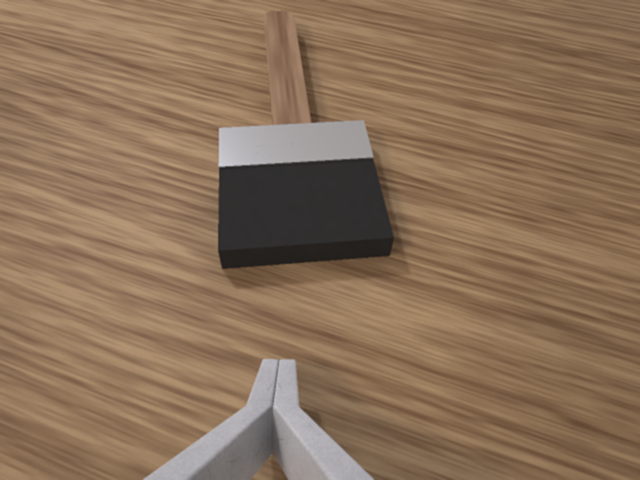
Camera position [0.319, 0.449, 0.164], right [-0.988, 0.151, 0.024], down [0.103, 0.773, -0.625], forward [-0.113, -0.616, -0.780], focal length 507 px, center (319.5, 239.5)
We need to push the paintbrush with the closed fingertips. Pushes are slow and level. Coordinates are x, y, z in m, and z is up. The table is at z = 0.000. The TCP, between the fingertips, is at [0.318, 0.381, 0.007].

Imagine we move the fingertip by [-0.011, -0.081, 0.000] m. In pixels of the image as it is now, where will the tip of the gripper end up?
[285, 197]

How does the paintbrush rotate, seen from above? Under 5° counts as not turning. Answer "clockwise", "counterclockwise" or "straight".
straight

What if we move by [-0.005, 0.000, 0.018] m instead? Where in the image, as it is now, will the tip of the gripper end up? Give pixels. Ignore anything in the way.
[292, 355]

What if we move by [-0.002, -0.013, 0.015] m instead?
[278, 322]

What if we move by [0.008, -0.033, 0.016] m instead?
[243, 273]
